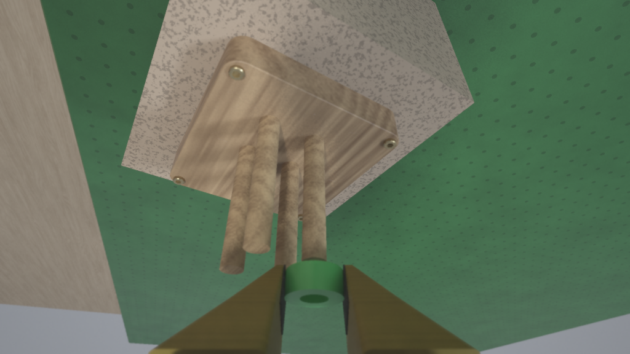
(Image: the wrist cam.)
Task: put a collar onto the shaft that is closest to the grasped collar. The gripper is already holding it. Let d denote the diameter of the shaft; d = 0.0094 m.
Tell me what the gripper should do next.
It's lined up and straight, so guide it straight on.
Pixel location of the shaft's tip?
(314, 262)
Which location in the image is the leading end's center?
(314, 271)
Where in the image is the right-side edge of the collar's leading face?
(342, 271)
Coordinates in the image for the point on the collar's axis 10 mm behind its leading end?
(314, 298)
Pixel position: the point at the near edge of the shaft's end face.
(314, 257)
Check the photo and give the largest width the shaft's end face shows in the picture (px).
25 px
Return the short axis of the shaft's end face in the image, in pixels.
10 px
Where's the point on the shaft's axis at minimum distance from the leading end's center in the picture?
(314, 271)
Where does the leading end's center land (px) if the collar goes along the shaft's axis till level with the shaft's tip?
(314, 262)
